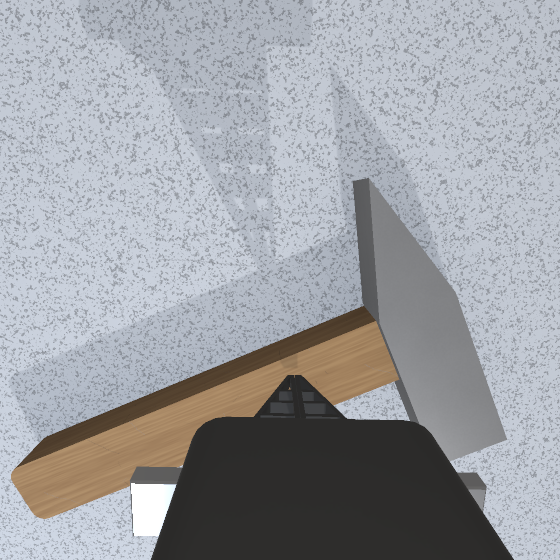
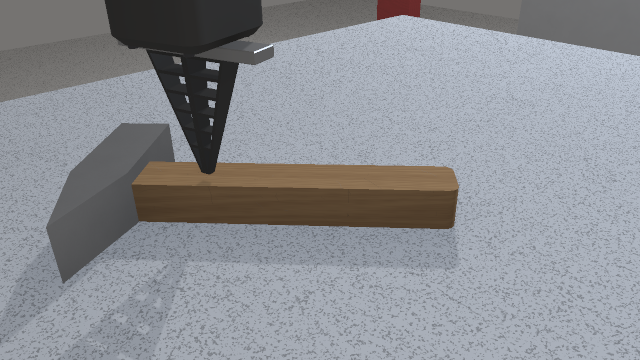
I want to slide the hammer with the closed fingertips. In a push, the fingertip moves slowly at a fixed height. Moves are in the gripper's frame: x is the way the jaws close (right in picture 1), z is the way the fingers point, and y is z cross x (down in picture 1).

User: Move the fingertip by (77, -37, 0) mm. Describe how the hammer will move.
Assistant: It slides, and turns clockwise by about 40° (seen from above).
